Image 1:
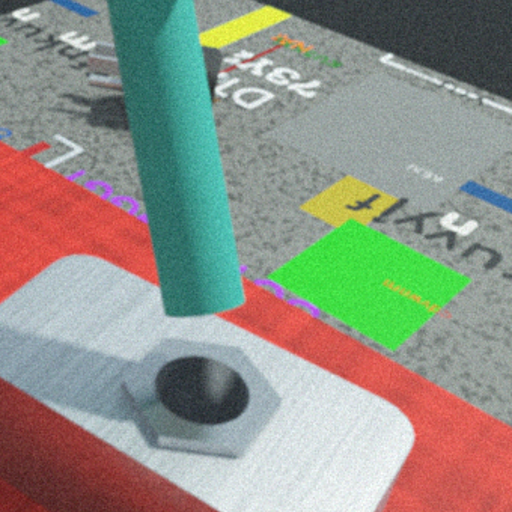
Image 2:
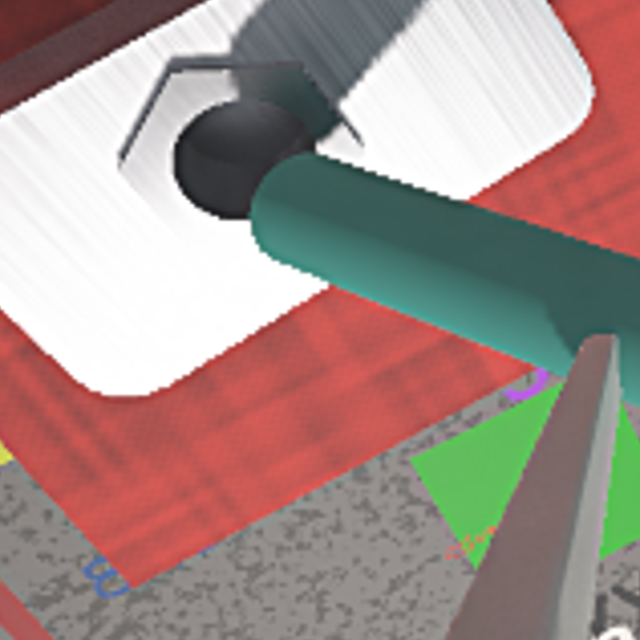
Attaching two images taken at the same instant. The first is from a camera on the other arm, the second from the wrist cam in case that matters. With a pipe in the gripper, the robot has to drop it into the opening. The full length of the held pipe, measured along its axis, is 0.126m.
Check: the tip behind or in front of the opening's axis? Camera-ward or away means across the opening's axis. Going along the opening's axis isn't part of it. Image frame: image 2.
Behind
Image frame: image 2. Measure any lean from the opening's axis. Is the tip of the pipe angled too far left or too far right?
Too far left
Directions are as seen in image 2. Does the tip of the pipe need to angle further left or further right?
Further right
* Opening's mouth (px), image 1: [201, 389]
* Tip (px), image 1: [204, 306]
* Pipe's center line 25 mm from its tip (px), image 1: [183, 192]
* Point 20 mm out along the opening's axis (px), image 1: [216, 321]
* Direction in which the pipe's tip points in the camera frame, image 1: [0.19, 0.97, 0.13]
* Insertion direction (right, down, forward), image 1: [-0.05, 0.79, 0.61]
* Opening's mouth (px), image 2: [246, 162]
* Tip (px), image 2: [302, 209]
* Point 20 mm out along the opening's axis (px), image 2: [251, 211]
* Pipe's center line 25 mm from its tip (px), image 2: [418, 251]
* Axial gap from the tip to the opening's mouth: 18 mm
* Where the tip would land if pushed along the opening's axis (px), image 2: [295, 166]
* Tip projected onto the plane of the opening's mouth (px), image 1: [191, 366]
